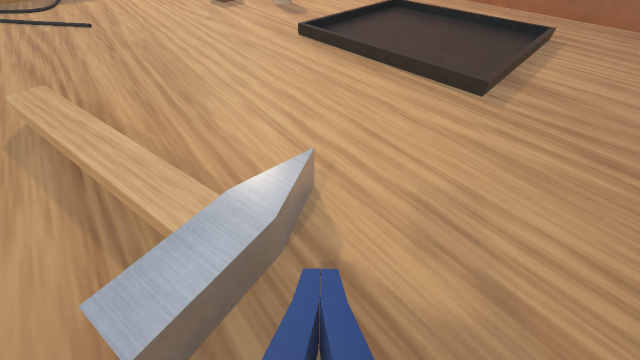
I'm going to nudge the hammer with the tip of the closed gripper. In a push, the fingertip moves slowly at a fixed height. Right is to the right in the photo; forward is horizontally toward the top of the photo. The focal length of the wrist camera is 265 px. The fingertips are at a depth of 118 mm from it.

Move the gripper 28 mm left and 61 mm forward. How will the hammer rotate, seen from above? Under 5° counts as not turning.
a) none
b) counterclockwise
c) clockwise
b

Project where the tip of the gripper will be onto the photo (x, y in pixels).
[274, 189]

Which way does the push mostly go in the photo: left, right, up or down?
up

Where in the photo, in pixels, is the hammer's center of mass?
[207, 234]

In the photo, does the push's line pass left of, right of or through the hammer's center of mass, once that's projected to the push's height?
Right of it

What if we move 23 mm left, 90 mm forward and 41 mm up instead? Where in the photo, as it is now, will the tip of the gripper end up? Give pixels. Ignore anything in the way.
[280, 103]
